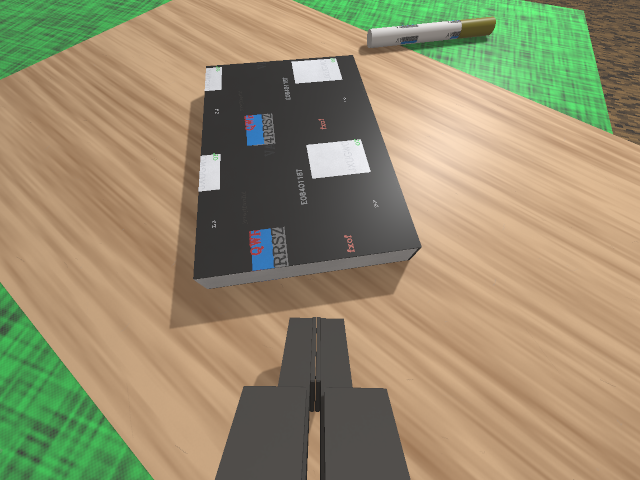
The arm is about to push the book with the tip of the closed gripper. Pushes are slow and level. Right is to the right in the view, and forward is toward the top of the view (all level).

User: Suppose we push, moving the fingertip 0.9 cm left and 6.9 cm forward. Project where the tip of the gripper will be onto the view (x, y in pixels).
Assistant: (303, 216)

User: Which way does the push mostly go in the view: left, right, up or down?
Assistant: up

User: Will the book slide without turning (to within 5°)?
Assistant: Yes.
